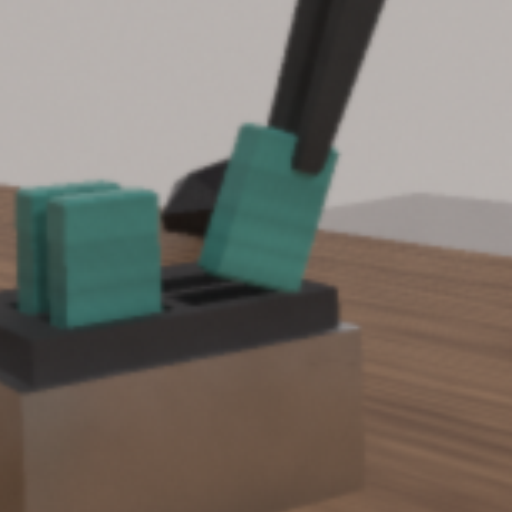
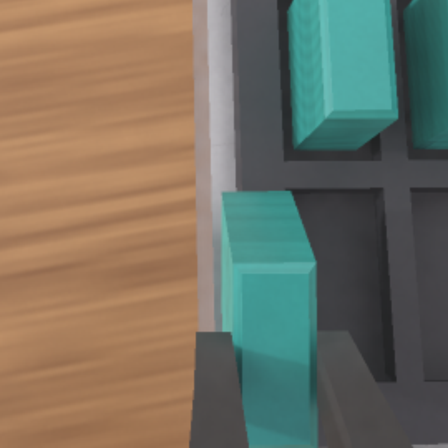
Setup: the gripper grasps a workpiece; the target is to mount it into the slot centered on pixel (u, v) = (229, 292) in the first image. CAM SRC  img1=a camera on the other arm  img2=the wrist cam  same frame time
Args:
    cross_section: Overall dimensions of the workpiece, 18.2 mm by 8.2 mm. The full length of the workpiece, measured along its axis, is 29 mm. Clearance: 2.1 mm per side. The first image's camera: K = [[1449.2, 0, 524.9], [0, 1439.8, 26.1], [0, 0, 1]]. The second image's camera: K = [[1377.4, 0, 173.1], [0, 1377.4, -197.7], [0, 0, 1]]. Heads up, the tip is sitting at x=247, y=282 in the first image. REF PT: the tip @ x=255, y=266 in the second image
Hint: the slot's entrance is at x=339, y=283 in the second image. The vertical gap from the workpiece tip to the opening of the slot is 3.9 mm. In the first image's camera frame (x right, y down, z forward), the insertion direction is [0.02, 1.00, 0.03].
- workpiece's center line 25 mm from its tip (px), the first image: x=285, y=156
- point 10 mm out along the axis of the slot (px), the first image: x=228, y=242
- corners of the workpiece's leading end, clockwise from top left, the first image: x=201, y=270, x=274, y=287, x=291, y=293, x=218, y=276
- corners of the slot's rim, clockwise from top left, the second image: x=284, y=188, x=383, y=187, x=396, y=382, x=293, y=384
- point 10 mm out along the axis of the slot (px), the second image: x=353, y=280
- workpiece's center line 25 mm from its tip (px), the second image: x=272, y=343
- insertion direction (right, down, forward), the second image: [-0.05, 0.36, 0.93]
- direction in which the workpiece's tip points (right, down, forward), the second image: [-0.01, 0.03, 1.00]
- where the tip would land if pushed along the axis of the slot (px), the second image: x=252, y=268
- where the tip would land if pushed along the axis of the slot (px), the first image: x=247, y=302
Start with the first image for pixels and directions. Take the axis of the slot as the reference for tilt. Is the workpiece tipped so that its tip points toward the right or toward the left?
Its tip points toward the left.
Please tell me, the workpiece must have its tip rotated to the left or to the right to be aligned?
To the right.
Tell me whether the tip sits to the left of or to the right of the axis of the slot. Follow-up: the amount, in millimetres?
right, 3.4 mm
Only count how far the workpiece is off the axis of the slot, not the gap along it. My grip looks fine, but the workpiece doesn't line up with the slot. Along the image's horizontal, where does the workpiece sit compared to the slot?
To the right of it.
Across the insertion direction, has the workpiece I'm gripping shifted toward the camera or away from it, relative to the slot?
It has shifted toward the camera.
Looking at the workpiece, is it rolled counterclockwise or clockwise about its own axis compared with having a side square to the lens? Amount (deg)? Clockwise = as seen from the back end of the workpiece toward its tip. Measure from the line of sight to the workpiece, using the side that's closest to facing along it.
counterclockwise, 31 deg
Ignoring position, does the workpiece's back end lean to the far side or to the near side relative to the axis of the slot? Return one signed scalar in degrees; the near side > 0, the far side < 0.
-7
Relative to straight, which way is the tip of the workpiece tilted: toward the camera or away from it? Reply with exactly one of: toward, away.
toward
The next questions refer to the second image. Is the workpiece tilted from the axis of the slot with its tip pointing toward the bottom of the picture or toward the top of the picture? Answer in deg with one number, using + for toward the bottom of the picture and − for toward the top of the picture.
-20
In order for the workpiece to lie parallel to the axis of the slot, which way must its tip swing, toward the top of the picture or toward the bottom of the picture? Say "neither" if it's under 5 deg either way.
down
